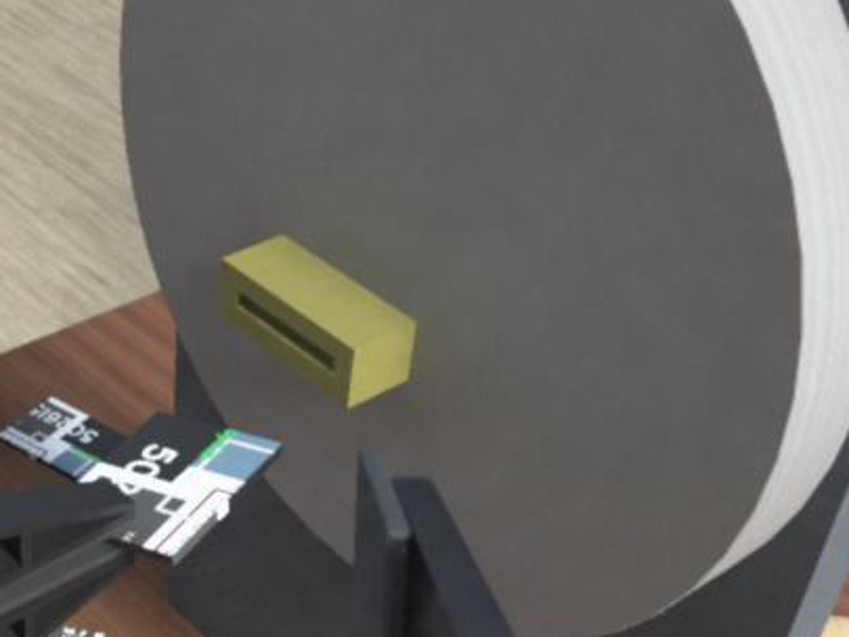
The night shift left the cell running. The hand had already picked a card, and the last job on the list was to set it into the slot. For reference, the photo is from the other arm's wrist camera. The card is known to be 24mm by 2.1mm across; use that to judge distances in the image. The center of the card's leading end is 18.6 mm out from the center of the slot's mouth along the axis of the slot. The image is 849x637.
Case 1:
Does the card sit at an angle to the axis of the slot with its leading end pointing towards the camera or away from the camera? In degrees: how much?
14 deg away

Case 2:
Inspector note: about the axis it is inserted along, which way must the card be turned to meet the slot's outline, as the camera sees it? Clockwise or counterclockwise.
clockwise

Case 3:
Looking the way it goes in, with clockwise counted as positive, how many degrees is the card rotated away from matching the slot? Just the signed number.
-9

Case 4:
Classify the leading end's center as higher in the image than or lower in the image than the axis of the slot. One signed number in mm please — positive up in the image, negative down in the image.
-10.8

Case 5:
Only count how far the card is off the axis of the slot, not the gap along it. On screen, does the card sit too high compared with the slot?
No

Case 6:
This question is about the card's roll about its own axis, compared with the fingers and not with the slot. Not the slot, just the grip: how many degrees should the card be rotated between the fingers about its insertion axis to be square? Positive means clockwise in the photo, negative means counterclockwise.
9°

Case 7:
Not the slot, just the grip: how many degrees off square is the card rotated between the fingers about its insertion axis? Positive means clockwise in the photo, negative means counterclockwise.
-9°

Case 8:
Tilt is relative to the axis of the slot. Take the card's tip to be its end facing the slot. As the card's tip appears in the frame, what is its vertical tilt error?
Tip tilted up

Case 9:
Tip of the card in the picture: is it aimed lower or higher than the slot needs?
higher
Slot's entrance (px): (283, 331)
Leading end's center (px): (219, 431)
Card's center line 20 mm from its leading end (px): (151, 496)
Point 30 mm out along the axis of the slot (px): (140, 393)
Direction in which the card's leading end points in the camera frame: [0.55, -0.52, 0.65]
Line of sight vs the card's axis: 47 deg
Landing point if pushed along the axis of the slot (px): (304, 391)
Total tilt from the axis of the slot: 19 deg
